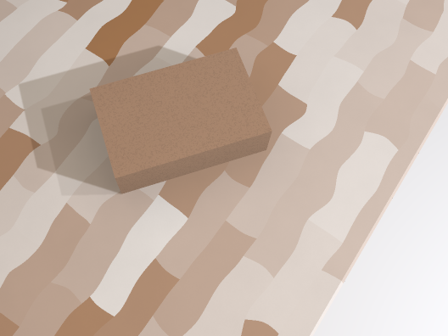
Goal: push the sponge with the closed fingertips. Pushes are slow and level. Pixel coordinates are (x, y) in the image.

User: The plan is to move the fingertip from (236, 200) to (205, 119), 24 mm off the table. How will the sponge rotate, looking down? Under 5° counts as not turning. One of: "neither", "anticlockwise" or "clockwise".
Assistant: anticlockwise

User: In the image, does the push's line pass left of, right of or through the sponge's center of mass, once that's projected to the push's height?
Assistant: Right of it

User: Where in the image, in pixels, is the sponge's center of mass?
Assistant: (179, 120)
